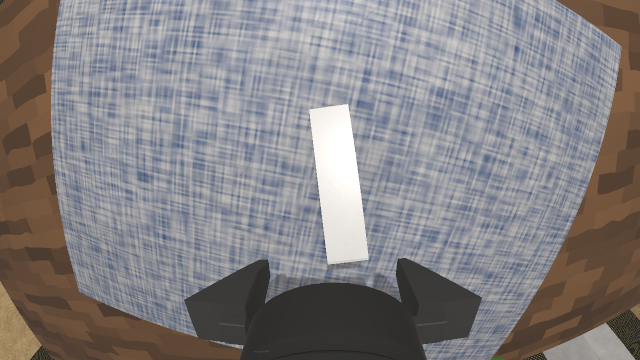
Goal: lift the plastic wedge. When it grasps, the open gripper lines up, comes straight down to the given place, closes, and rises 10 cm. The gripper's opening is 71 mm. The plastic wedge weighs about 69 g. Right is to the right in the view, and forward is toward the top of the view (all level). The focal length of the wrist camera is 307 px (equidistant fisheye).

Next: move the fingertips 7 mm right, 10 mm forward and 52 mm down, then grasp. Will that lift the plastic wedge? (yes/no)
yes
